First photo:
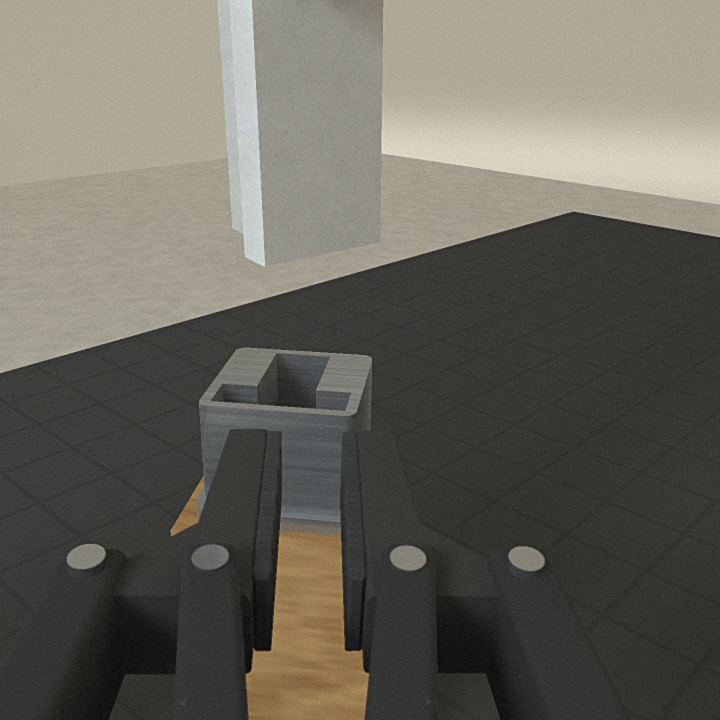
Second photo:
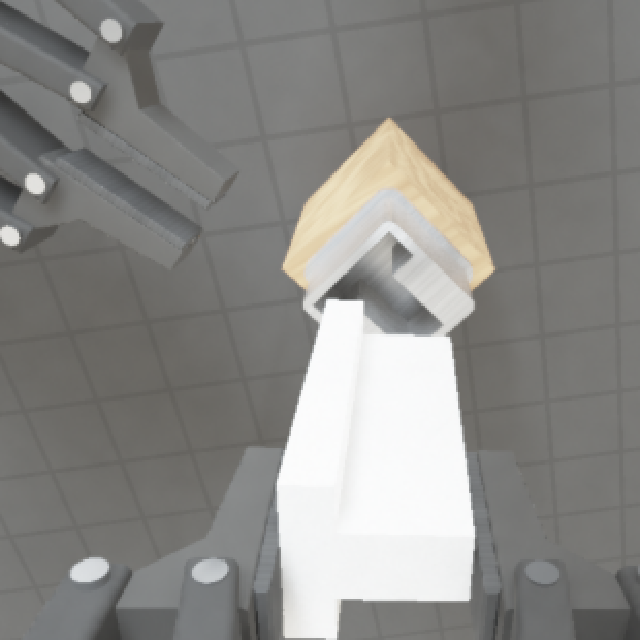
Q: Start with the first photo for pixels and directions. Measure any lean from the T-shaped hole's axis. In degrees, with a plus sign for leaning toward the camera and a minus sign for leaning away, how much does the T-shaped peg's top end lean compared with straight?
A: +2°

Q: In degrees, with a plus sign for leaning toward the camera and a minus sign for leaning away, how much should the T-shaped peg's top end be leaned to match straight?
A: -2°

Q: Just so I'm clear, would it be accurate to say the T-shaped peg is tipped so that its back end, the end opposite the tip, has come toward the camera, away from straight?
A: Yes
